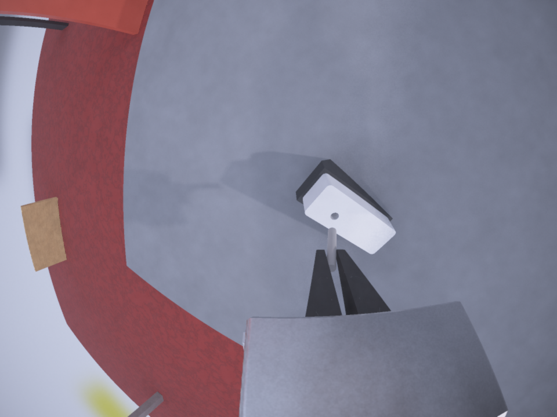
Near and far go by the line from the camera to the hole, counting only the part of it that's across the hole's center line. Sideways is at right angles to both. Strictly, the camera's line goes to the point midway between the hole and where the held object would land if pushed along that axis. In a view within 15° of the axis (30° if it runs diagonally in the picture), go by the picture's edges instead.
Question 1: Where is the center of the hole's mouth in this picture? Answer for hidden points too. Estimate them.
(334, 216)
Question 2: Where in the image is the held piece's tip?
(332, 230)
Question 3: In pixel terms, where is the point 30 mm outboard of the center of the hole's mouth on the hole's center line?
(343, 243)
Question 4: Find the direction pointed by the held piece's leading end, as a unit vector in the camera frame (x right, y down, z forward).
[0.19, -0.48, 0.86]
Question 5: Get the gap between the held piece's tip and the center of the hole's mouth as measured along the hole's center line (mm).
21.8 mm
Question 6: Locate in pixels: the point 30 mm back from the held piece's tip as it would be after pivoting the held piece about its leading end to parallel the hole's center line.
(341, 264)
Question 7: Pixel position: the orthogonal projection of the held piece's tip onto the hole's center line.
(340, 235)
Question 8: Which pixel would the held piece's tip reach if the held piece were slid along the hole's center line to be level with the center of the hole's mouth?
(326, 212)
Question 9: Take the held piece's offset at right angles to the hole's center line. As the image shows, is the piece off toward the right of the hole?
No
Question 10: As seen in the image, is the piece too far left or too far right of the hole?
Too far left
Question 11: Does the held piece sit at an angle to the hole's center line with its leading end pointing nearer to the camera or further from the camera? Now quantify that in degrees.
further, 7°
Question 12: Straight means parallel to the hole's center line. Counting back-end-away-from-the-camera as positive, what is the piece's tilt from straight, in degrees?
-7 degrees
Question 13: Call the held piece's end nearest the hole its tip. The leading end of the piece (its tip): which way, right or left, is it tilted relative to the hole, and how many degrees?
Right, 9°
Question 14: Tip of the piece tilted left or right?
Right
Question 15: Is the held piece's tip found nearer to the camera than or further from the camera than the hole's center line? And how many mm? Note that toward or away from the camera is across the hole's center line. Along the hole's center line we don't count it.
nearer, 5.6 mm
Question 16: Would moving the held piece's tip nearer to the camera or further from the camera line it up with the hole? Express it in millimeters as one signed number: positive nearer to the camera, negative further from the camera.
-5.6
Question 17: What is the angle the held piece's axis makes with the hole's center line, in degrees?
11°
